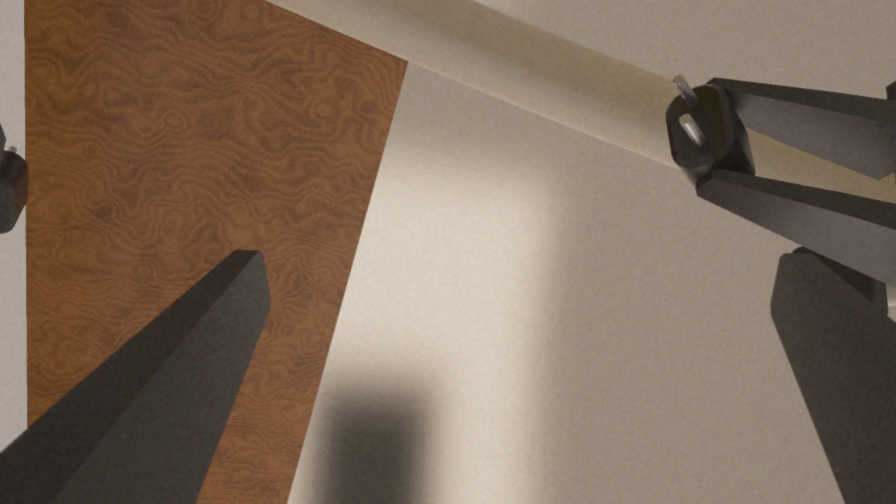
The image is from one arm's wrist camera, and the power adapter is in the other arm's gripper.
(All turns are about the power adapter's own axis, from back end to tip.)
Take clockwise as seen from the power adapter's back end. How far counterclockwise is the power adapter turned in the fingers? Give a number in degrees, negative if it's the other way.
-7.2

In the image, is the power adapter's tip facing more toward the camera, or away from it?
toward

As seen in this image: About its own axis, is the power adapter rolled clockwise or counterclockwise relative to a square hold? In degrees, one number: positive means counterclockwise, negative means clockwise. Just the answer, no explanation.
7.2
